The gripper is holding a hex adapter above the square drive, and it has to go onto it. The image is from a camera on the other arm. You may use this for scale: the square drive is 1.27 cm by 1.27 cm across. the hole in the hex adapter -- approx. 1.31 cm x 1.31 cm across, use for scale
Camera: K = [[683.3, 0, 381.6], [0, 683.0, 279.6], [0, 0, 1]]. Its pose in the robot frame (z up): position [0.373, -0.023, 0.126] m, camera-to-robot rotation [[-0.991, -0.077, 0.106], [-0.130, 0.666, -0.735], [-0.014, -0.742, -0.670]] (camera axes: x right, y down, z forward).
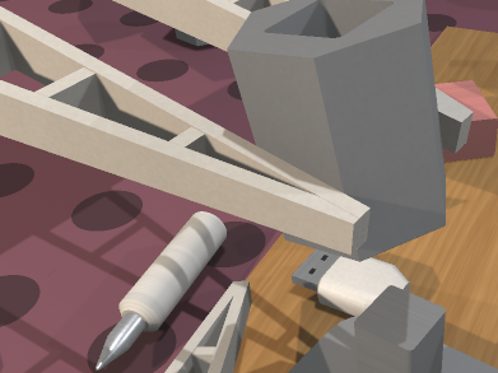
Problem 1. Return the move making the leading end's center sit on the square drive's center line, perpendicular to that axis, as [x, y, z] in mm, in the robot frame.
[-5.2, -0.5, 0.0]
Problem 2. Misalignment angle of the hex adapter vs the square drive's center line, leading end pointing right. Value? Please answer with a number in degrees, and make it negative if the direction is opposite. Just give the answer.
8
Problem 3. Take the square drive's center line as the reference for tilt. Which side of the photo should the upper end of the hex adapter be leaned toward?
The right.
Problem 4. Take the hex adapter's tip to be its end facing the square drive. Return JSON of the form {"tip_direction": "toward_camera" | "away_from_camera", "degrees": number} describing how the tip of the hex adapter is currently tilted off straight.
{"tip_direction": "toward_camera", "degrees": 3}
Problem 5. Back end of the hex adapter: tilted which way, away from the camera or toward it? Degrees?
Away from the camera, 3°
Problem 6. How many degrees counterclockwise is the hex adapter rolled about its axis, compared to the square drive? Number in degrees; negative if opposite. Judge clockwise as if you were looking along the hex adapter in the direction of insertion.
0
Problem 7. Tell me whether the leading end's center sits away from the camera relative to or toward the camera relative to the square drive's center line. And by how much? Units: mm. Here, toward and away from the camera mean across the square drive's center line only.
away, 0.2 mm
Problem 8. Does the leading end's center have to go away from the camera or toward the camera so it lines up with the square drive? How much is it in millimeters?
toward, 0.2 mm
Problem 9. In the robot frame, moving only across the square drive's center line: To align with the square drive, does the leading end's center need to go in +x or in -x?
-x
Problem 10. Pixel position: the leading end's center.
(368, 208)
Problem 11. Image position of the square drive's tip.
(400, 316)
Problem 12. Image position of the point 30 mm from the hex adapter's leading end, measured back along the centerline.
(329, 19)
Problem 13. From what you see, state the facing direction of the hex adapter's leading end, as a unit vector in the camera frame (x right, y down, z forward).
[0.16, 0.77, 0.62]
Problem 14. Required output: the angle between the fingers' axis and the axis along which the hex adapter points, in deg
73°
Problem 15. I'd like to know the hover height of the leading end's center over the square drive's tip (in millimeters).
24.3 mm
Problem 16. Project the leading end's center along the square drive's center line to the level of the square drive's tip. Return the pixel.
(371, 315)
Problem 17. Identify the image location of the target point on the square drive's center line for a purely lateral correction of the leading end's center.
(400, 208)
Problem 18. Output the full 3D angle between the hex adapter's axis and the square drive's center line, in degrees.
9°
